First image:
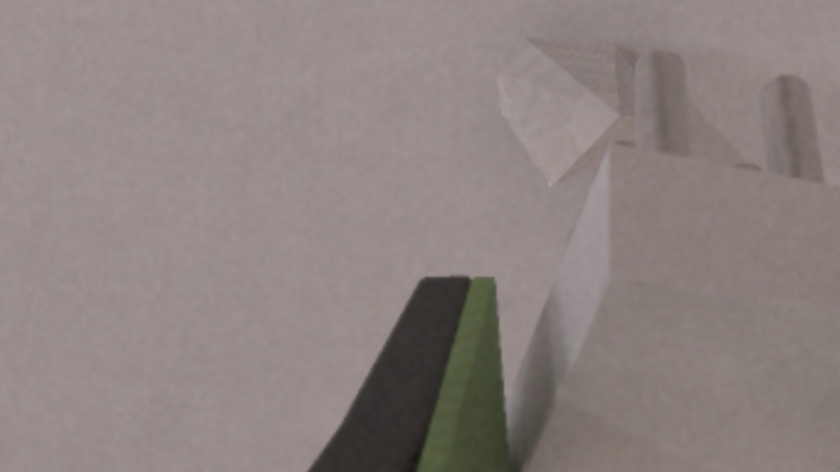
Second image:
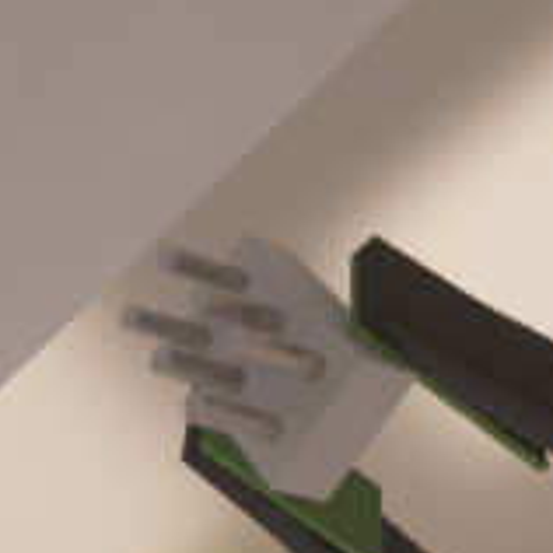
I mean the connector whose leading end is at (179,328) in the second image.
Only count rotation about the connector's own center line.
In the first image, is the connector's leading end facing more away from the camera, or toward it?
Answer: away
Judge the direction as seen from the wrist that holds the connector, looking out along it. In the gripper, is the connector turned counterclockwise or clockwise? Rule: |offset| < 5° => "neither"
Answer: clockwise
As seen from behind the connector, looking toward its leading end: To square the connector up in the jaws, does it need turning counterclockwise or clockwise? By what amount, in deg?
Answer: 19° counterclockwise
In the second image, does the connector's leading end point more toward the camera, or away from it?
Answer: toward
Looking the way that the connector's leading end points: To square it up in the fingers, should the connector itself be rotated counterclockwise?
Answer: yes
